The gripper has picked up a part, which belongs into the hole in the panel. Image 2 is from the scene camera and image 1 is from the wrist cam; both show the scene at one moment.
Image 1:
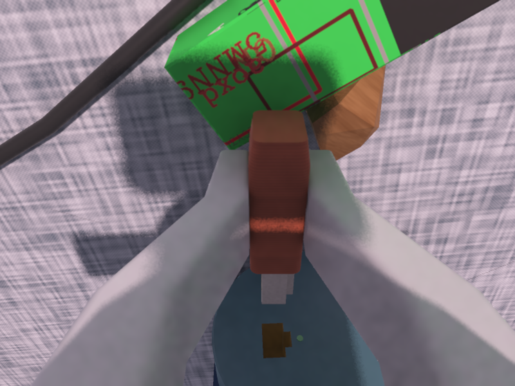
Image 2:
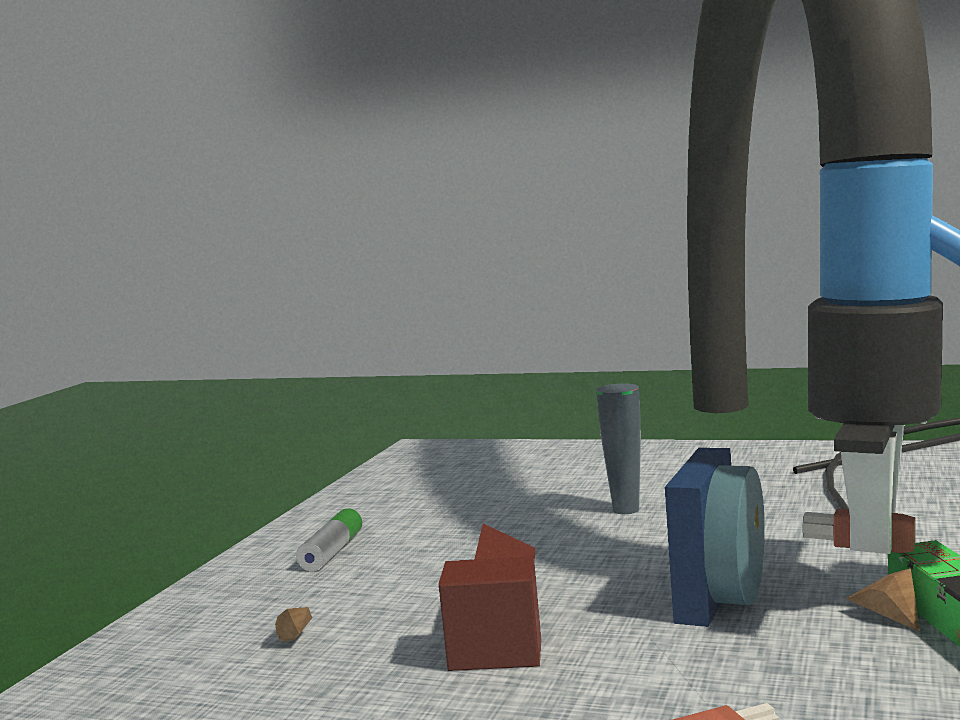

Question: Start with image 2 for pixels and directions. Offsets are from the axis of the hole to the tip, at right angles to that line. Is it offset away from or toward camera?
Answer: Away
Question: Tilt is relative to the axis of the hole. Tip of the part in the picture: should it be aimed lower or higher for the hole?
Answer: lower
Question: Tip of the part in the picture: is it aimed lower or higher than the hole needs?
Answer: higher
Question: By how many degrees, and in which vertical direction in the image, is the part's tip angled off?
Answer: 2.0° up
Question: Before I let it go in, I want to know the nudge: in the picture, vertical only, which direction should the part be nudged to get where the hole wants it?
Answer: Up
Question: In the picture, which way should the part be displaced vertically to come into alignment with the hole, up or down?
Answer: Up
